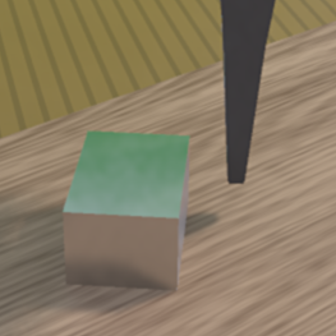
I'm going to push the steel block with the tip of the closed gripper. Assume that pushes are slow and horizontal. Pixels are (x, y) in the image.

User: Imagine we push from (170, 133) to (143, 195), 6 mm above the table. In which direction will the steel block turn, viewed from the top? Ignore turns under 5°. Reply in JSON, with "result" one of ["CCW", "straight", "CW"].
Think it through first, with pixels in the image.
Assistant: In the image, it goes mostly down.
The center of mass is at (130, 207). Projected to the push's height, it's at (130, 227).
The push's line passes through the center of mass.
Pushing down, through the center of mass, slides it with almost no turn.
Answer: {"result": "straight"}
